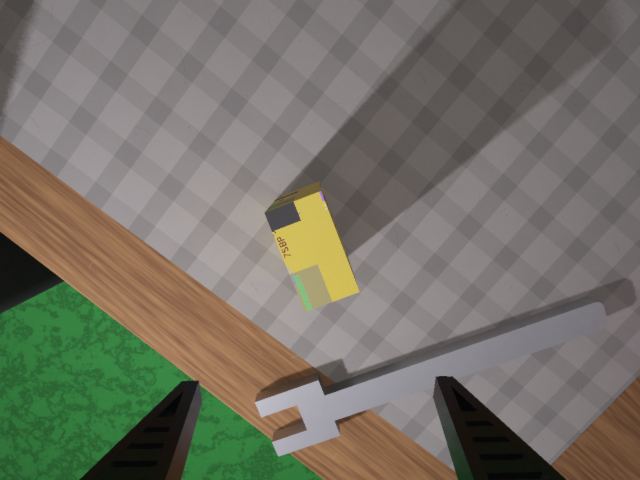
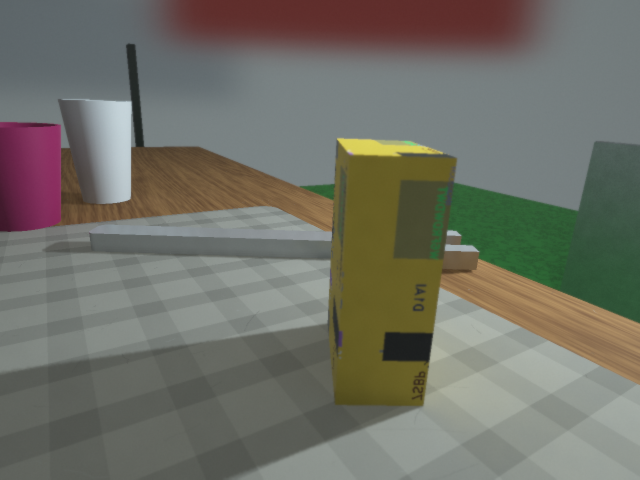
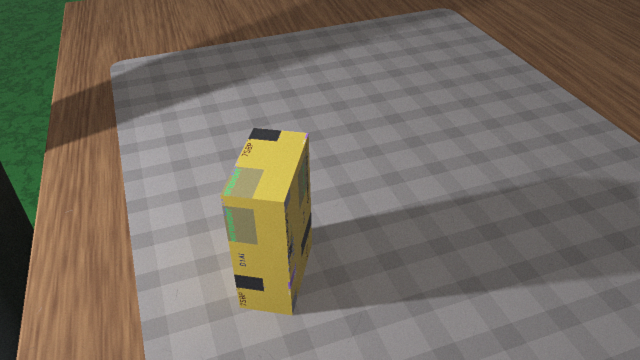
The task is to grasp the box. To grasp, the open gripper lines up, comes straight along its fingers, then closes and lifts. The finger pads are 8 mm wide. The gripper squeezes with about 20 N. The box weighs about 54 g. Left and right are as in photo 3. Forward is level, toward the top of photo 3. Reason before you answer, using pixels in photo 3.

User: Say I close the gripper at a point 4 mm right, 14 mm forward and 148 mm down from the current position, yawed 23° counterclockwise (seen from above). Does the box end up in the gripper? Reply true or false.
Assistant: Open fingertips: (213, 162) and (325, 170)
Their height above the table: 89 mm
Way in: clear.
The fingers overlap it by 8 mm from their tips.
Width at the pads: 35 mm
Once gripped, the pads press on it head-on.
Weight: about 54 g
Center of mass: (273, 222)
The pads can hold that.
Answer: true
